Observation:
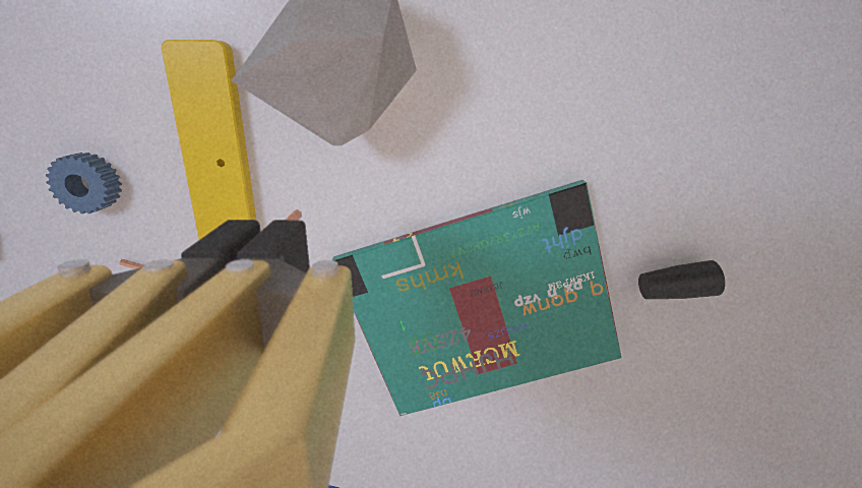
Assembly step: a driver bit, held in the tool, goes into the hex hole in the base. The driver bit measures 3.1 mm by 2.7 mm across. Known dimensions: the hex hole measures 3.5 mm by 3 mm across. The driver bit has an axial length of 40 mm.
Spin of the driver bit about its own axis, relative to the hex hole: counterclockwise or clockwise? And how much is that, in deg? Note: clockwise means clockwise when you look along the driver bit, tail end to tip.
Hard to tell from this view: somewhere between 22 deg clockwise and 8 deg counterclockwise. A closer look or another angle would help.
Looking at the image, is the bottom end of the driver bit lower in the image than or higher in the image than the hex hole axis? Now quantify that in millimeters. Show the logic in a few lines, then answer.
Tip at (297, 213), hex hole at (220, 162)
Gap along the axis ≈ 39.6 mm
Pushed straight in, it lands at (325, 184)
Its miss has a component of 21.8 px down in the image
Scale that way ≈ 2.56 px/mm
Offset = 21.8 / 2.56 = 8.5 mm
=> 8.5 mm lower
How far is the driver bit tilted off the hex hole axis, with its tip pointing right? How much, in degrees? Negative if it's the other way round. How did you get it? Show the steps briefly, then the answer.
Tip at (297, 213)
10 mm back along its center line: (287, 224)
If it were straight, that would be at (287, 224)
The difference has a component of 0.0 px left
At about 3.47 px/mm, that's 0.0 / 3.47 = 0.0 mm
Its tail end leans asin(0.0 / 10) = 0° that way
=> 0
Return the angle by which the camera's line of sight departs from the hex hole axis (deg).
27
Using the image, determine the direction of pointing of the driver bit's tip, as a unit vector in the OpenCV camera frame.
[0.00, -0.36, 0.93]
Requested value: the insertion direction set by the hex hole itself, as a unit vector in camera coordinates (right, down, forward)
[0.00, -0.36, 0.93]
